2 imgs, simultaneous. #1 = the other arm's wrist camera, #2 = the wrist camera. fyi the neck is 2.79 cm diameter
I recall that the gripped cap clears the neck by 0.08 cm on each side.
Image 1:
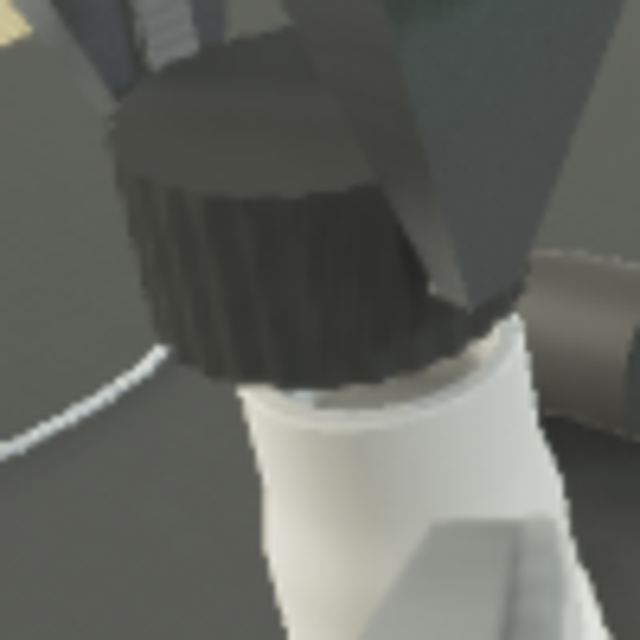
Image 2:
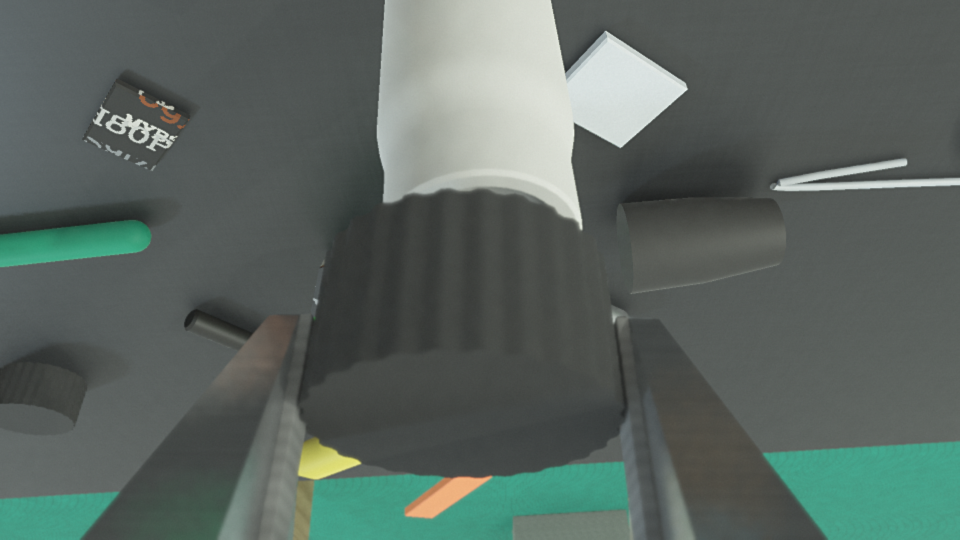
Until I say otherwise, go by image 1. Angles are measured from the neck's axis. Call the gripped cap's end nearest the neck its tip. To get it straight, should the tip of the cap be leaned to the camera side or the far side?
Lean it 2.5° to the camera side.

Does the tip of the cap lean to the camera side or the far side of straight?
It leans to the far side, by 2.5°.

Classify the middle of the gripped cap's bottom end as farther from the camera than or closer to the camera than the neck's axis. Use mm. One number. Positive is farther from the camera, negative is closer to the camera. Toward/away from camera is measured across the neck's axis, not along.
-5

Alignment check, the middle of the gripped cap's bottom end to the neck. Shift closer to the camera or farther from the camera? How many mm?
Farther, 5 mm
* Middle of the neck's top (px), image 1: (380, 346)
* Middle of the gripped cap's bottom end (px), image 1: (342, 286)
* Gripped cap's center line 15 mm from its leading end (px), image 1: (316, 141)
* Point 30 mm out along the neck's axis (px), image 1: (321, 61)
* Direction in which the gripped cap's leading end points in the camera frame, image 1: [0.03, 0.82, 0.57]
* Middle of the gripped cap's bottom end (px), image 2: (465, 282)
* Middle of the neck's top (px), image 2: (482, 242)
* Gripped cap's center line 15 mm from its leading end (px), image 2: (463, 393)
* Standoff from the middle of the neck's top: 10 mm
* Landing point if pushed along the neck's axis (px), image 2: (462, 221)
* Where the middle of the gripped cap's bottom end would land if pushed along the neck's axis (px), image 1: (362, 376)
